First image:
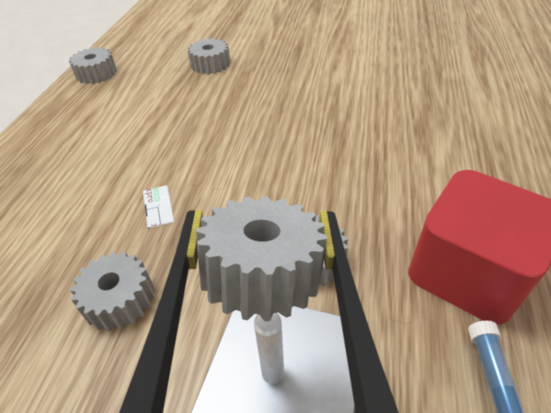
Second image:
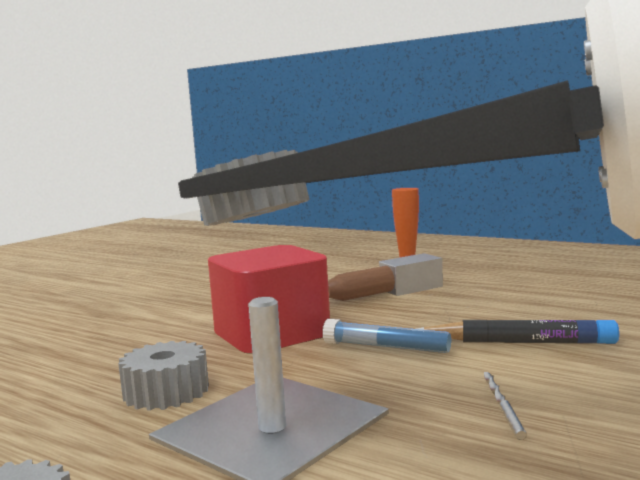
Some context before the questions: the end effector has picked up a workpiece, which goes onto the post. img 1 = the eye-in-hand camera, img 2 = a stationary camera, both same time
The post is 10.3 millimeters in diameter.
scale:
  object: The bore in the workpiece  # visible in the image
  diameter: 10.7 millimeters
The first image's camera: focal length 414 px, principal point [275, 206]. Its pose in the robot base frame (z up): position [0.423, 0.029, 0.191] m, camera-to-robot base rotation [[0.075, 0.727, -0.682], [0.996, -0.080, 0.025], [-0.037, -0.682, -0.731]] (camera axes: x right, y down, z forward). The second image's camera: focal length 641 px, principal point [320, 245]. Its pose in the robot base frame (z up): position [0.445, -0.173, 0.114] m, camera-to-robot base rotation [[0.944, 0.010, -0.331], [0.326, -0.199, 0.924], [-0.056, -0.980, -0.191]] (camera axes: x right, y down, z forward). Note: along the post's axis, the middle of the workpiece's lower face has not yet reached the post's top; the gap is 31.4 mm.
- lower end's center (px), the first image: [260, 274]
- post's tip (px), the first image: [267, 321]
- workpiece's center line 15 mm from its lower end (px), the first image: [261, 236]
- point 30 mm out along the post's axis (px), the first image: [262, 275]
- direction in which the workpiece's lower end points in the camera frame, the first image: [-0.04, 0.84, 0.54]
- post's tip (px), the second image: [262, 300]
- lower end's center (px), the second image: [257, 212]
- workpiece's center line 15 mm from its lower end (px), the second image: [246, 170]
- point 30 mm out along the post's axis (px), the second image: [256, 216]
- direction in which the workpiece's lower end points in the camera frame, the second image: [0.25, 0.97, 0.02]
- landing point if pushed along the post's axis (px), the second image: [264, 300]
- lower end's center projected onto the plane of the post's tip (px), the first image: [265, 323]
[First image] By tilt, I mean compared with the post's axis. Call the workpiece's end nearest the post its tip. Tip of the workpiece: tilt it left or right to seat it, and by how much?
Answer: Right by 6°
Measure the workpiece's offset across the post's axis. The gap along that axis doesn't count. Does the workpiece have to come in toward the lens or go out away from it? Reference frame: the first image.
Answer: out
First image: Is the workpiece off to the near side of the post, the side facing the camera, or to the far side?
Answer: near
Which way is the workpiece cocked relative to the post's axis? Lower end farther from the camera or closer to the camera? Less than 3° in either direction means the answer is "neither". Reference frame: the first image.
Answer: closer
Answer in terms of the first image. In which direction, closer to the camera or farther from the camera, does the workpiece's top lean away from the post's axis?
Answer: farther
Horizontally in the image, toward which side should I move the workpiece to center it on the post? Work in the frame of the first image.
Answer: The right.
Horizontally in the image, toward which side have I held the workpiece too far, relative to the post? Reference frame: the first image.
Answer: The left.
